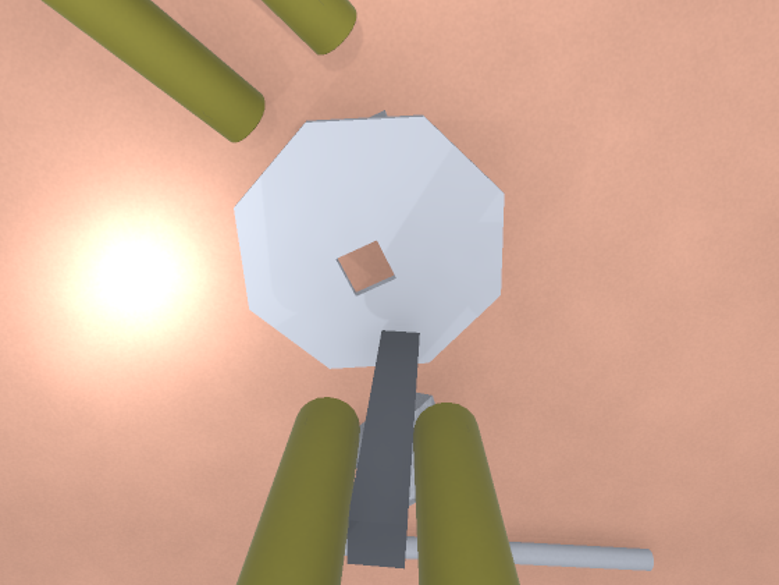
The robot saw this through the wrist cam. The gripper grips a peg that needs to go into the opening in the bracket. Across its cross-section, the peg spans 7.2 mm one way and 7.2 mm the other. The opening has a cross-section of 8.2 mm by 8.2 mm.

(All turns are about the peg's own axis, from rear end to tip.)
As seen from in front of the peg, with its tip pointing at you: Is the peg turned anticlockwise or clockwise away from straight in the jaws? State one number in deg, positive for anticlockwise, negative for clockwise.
0
